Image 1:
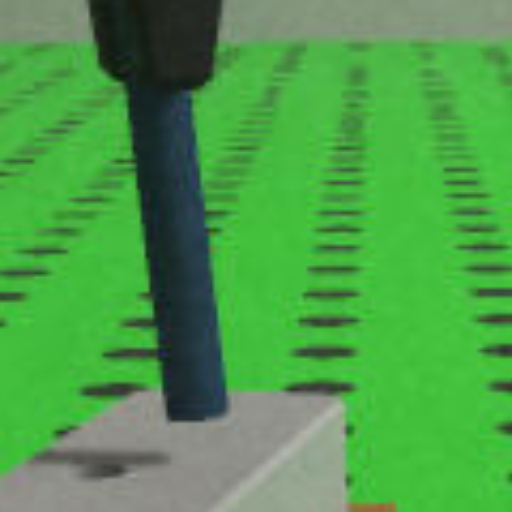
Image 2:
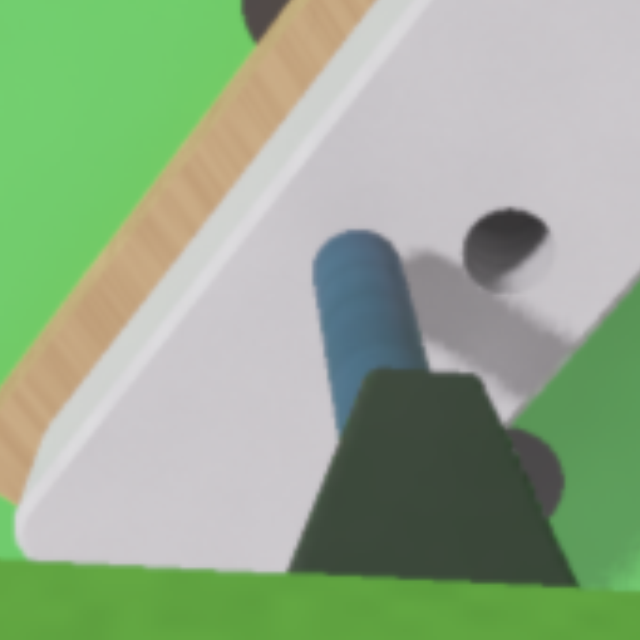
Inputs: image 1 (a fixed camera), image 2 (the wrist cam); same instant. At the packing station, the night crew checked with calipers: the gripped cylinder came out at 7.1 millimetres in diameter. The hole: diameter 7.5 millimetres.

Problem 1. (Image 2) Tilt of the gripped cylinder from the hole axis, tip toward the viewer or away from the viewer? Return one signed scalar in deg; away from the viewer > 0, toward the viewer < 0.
-1
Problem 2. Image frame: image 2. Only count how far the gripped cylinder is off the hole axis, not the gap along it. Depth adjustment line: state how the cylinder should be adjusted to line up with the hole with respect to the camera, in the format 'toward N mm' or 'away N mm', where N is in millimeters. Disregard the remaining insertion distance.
away 1 mm
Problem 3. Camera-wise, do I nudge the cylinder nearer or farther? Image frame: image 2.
farther
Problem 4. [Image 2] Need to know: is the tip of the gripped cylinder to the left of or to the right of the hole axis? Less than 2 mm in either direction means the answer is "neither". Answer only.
Left
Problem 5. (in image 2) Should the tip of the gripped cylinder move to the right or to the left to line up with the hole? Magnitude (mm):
Right, 12 mm
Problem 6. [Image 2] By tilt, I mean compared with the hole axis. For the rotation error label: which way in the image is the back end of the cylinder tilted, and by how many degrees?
Right, 6°
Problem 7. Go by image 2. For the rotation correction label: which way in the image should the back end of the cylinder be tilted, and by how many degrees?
Left, 6°
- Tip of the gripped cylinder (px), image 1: x=197, y=414
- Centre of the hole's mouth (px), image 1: x=94, y=471
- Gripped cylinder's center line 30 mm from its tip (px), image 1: x=164, y=146
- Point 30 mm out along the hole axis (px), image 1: x=86, y=198
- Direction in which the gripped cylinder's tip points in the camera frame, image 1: [0.10, 0.97, 0.21]
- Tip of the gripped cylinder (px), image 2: x=357, y=271
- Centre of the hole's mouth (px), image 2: x=508, y=251
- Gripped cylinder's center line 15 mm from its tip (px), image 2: x=375, y=356
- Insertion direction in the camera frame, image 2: [-0.01, -0.43, 0.90]
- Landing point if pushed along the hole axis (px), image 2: x=358, y=245
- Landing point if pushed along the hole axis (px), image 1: x=198, y=461
